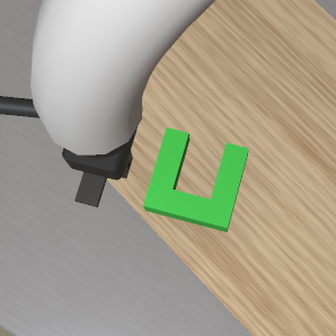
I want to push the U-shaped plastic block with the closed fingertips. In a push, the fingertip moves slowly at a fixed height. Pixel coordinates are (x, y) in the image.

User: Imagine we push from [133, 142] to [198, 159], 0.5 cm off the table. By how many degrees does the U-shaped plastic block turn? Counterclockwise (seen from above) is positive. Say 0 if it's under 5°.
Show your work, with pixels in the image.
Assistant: In the image, it goes mostly right.
The center of mass is at [195, 185].
The push's line passes above the center of mass.
Pushing right, above the center of mass, turns it clockwise.
Answer: -21
